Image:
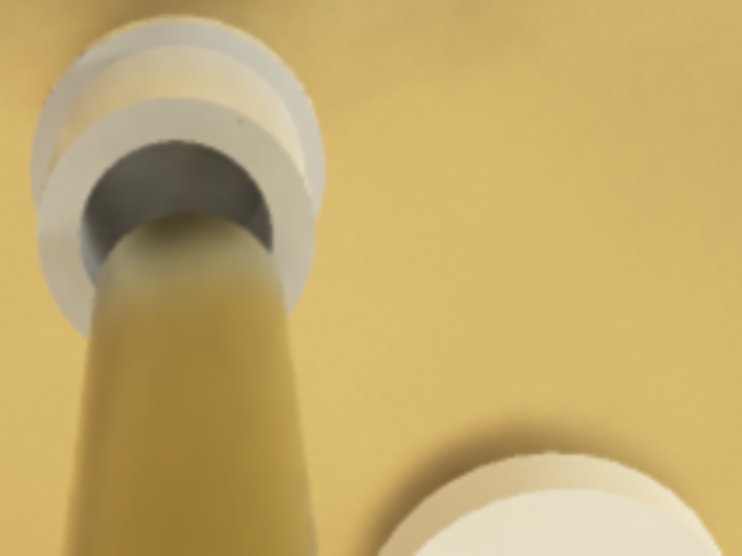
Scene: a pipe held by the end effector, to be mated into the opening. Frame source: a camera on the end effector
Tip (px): (189, 307)
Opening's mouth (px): (176, 237)
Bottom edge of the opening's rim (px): (176, 331)
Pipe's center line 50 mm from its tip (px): (189, 506)

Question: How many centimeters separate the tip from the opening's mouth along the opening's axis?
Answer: Can't tell exactly when looking along the axis: probably 0.00 to 1.60 cm. A look from the side would settle it.
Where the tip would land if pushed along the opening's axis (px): (189, 288)

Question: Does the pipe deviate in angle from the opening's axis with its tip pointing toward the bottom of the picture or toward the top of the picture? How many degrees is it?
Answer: 0°

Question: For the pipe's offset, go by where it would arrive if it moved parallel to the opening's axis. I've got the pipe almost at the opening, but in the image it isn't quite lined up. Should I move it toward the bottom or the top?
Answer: top
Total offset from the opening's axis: 0.44 cm
